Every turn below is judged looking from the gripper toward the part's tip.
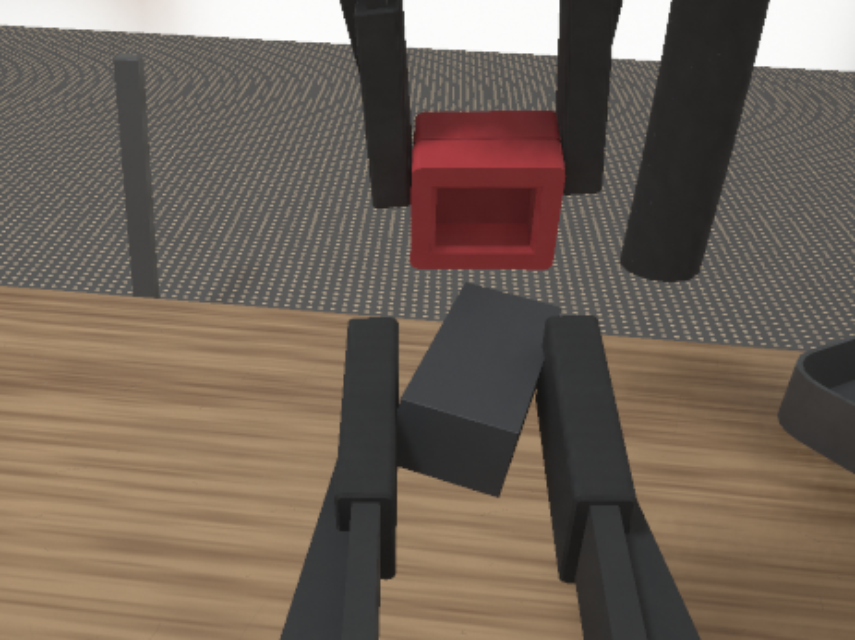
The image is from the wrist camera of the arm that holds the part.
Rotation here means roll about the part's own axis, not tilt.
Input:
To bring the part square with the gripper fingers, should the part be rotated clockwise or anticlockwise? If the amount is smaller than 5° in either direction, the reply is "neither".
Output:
anticlockwise
